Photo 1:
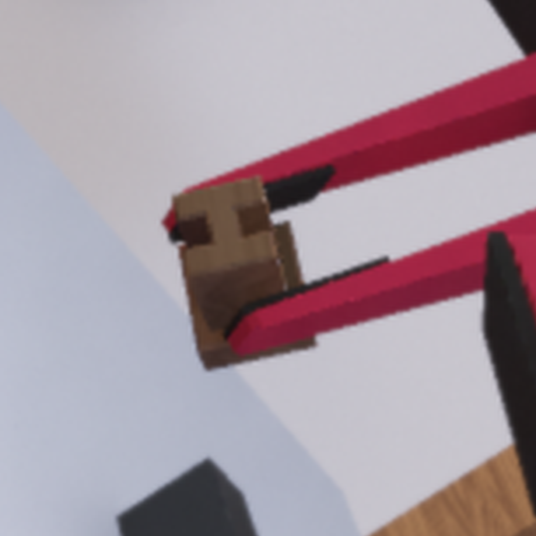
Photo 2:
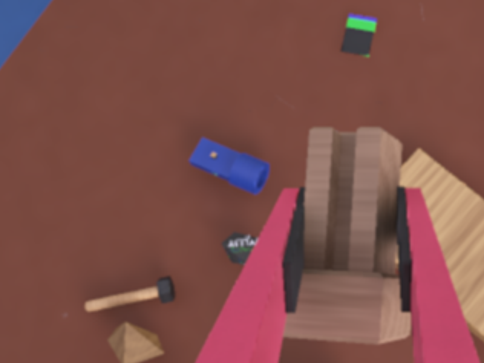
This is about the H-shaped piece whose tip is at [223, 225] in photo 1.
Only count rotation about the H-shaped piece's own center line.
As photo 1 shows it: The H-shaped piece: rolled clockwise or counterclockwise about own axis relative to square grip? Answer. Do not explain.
Clockwise
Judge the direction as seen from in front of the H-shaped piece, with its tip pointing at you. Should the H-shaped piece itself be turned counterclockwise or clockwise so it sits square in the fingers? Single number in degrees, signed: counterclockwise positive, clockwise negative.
18
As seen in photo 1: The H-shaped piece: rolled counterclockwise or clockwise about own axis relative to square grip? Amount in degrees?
Clockwise, 18 degrees
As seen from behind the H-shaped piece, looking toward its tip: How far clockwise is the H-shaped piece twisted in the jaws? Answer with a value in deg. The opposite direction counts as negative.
-18
